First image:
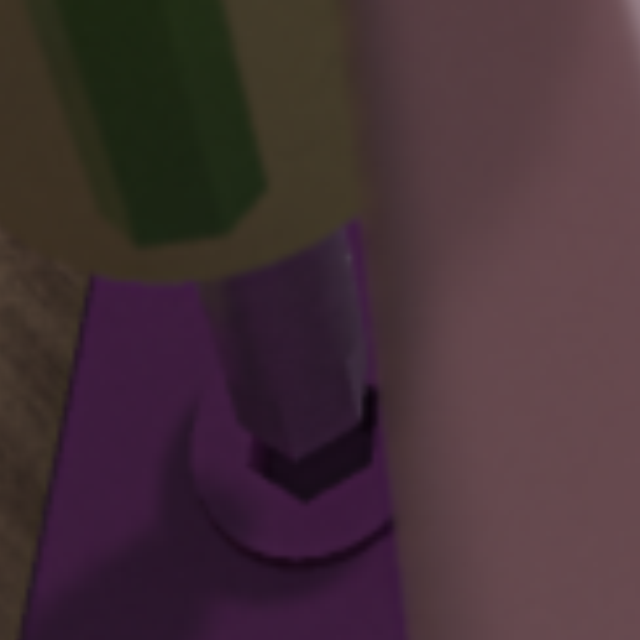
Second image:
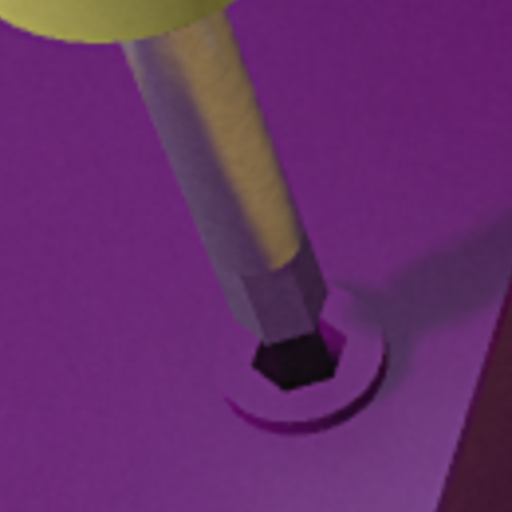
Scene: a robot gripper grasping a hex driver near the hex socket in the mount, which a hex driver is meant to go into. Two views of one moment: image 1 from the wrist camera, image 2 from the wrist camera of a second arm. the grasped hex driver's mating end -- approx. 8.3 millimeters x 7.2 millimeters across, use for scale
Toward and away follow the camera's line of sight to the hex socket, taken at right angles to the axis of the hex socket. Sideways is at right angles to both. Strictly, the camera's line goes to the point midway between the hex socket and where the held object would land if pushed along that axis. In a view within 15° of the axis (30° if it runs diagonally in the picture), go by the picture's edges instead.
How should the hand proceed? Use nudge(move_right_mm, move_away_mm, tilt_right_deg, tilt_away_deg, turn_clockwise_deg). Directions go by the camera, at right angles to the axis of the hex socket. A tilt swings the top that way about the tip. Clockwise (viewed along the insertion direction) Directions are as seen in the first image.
nudge(0.0, 0.0, 0, 0, 0)
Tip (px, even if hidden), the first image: (305, 392)
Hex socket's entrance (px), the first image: (314, 428)
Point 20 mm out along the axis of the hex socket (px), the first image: (281, 297)
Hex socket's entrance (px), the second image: (299, 352)
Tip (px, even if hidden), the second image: (283, 309)
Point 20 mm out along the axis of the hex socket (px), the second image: (242, 205)
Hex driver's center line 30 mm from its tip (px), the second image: (190, 68)
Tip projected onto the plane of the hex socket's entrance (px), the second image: (299, 351)
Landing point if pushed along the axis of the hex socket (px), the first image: (314, 429)
